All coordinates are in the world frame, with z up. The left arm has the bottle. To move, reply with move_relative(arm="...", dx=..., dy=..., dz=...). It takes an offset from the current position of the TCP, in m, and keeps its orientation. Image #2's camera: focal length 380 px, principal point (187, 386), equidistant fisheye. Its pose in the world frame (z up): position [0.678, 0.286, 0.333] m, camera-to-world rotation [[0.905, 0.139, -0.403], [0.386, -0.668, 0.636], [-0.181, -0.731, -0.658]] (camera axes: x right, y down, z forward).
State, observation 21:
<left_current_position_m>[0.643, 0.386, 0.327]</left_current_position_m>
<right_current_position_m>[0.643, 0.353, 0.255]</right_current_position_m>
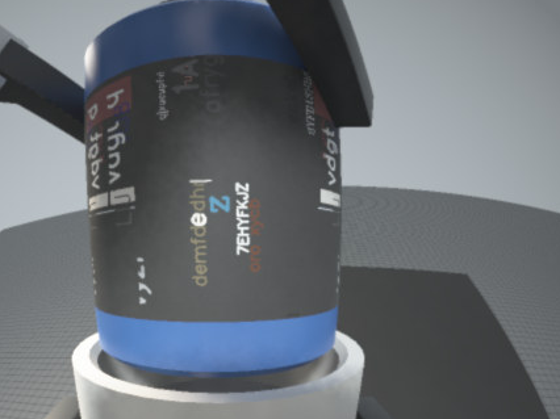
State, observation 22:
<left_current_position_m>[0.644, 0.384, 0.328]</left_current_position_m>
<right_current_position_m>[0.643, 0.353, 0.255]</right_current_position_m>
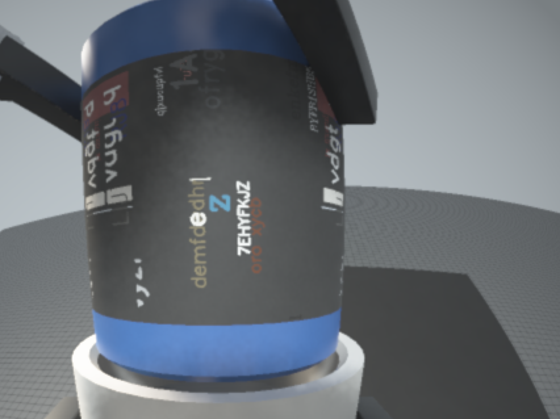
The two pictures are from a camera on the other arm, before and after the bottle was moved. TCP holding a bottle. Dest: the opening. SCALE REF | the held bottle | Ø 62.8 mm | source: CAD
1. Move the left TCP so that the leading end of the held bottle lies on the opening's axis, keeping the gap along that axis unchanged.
move_relative(arm="left", dx=0.000, dy=0.000, dz=0.000)
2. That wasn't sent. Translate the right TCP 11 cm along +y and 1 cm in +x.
move_relative(arm="right", dx=0.010, dy=0.110, dz=0.000)
